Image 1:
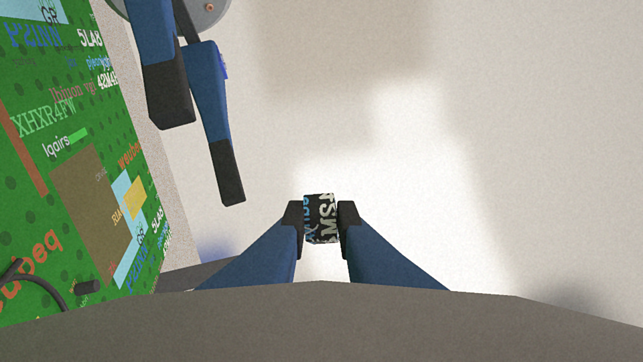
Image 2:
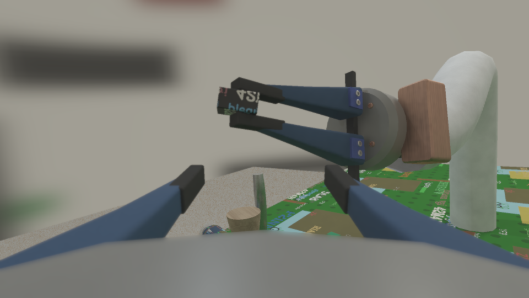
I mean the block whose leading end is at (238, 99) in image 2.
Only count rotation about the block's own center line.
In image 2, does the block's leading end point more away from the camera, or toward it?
toward
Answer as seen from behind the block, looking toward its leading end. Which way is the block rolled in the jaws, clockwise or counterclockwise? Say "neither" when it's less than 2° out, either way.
counterclockwise
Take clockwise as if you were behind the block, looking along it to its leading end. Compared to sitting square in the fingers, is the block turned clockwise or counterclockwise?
counterclockwise
